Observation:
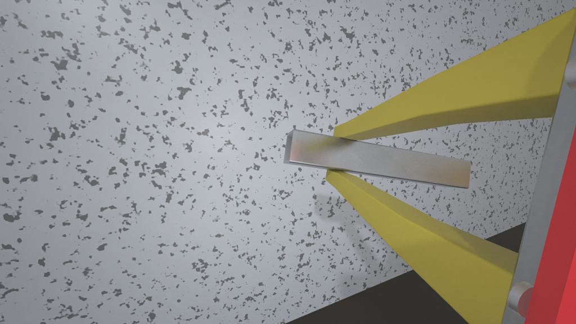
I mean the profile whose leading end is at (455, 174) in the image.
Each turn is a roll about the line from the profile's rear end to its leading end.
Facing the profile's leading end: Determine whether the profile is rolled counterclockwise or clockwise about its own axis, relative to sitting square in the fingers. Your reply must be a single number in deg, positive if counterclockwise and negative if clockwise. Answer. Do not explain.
-8
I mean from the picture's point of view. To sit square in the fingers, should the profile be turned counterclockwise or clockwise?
Clockwise
